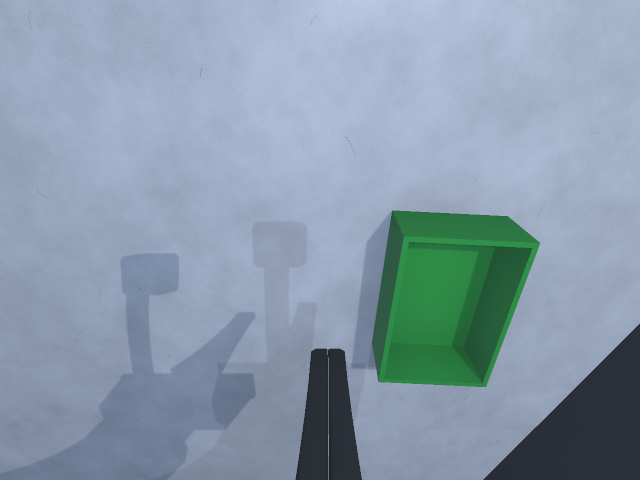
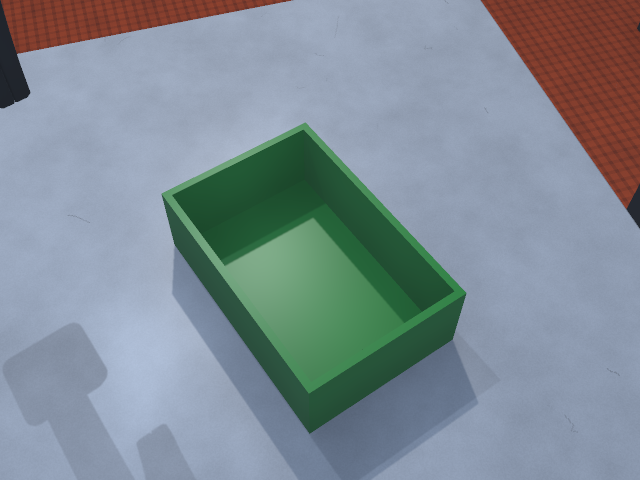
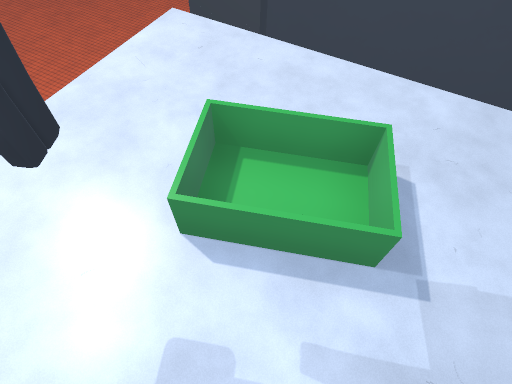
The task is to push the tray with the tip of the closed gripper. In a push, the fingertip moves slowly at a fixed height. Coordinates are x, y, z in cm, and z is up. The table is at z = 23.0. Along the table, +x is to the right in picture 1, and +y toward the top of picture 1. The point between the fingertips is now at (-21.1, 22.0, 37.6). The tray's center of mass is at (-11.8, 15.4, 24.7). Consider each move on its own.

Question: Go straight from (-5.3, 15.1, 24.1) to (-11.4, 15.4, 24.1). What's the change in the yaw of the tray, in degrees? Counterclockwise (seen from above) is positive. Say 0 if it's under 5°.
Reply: 0

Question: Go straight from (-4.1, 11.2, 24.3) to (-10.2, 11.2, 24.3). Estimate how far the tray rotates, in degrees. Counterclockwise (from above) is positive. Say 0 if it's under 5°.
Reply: -18

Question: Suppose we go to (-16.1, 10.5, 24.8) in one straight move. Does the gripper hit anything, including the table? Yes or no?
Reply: Yes

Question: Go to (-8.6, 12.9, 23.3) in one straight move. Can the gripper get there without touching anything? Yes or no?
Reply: No

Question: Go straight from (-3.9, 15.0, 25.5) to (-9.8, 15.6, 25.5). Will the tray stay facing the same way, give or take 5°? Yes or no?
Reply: Yes

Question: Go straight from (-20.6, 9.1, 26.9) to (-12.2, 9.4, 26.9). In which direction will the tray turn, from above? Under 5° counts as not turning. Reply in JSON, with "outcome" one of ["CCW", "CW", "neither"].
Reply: {"outcome": "CCW"}

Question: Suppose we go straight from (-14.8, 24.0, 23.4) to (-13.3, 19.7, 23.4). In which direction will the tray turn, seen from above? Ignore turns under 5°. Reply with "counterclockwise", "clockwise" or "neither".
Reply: neither

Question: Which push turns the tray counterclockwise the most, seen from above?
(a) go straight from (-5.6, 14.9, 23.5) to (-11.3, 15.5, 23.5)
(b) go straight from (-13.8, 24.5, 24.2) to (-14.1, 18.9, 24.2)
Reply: (b)

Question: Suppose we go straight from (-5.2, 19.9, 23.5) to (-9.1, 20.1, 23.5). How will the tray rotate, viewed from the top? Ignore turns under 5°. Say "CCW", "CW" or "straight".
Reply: CCW
